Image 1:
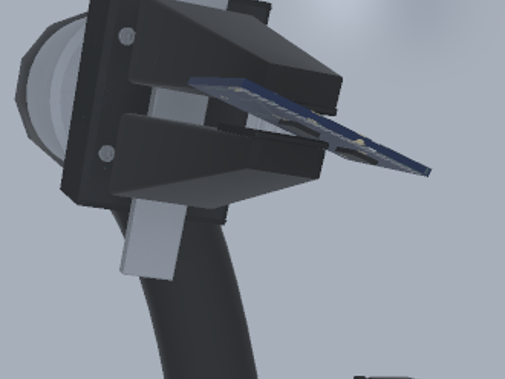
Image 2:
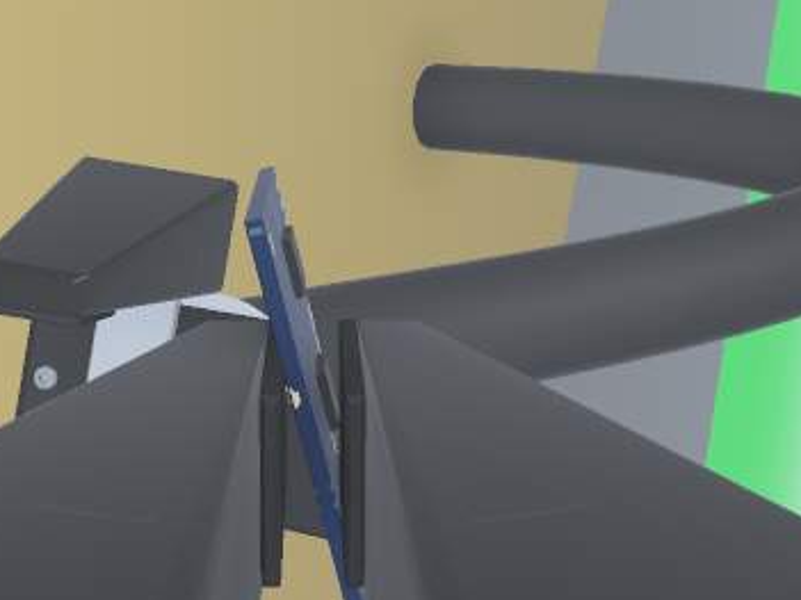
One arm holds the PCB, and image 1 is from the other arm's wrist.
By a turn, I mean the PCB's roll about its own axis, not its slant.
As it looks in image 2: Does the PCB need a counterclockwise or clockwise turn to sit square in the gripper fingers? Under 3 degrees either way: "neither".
clockwise
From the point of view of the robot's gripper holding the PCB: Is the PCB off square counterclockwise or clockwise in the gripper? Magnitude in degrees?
14.0 degrees counterclockwise
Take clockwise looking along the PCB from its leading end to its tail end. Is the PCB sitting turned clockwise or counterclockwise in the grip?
clockwise
